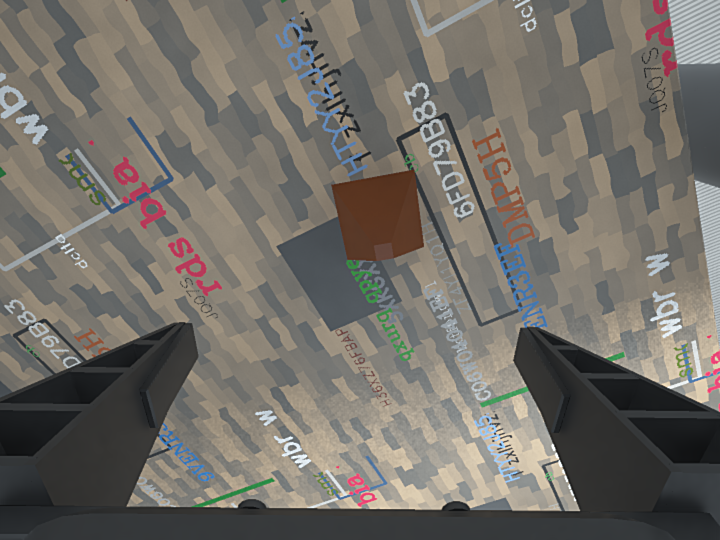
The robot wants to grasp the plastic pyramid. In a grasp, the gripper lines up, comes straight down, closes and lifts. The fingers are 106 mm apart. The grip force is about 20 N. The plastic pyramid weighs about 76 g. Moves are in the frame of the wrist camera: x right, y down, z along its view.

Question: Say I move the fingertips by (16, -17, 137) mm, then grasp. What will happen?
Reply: The fingers miss it, and close on air.

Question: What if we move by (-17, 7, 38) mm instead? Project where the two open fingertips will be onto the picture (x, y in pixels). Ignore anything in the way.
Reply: (192, 340) and (442, 343)

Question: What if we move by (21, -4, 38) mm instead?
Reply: (280, 316) and (530, 319)
